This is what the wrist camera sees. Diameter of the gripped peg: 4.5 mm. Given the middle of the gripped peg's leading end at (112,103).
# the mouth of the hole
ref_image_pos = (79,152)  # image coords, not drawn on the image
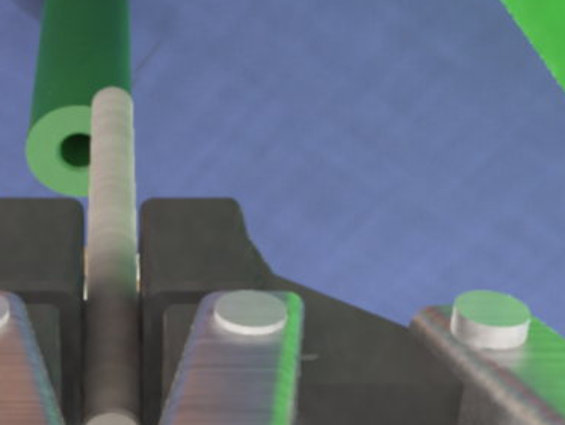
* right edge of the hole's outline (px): (99,153)
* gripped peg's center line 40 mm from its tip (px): (111,354)
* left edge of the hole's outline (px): (59,151)
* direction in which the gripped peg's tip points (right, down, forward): [0.00, -0.59, 0.81]
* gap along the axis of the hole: 0.7 mm
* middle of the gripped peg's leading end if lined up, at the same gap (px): (79,155)
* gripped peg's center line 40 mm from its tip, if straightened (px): (111,354)
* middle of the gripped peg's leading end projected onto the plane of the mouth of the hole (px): (112,100)
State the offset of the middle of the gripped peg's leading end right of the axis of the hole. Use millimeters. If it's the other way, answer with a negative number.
+3.6
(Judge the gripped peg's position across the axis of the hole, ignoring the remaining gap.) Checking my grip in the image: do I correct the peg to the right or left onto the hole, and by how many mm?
Left, 3.6 mm
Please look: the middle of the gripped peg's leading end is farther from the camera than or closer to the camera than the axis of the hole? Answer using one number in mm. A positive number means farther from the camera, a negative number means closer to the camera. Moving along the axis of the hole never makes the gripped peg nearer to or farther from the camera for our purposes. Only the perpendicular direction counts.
-6.9
